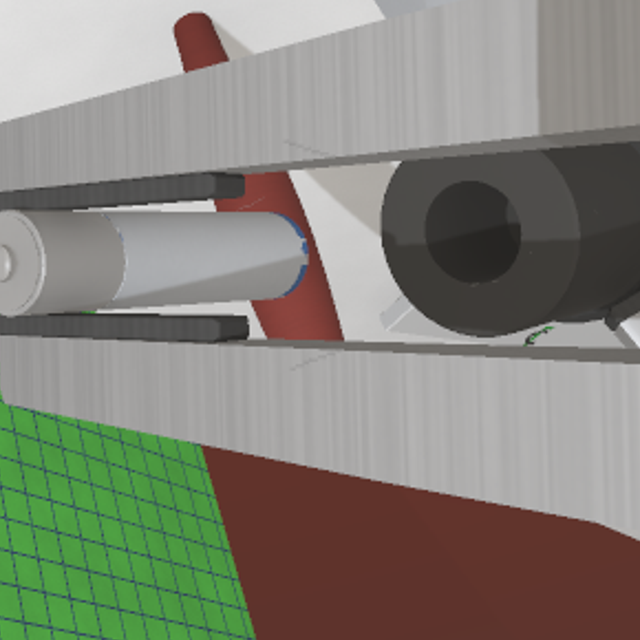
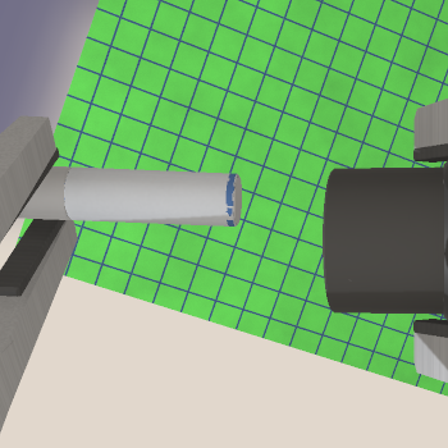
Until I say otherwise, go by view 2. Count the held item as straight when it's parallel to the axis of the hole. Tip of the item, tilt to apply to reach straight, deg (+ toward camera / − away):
7°
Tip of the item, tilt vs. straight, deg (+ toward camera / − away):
-7°
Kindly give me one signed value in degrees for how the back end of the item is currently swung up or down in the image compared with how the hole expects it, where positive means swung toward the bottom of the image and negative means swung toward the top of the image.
-2°
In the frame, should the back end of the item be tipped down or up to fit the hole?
down
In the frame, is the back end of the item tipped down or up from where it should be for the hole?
up
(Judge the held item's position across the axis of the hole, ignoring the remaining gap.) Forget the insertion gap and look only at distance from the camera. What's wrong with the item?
Too far from the camera.
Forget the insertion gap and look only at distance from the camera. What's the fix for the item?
Move it toward the camera.
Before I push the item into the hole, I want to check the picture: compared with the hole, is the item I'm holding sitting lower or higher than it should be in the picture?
higher
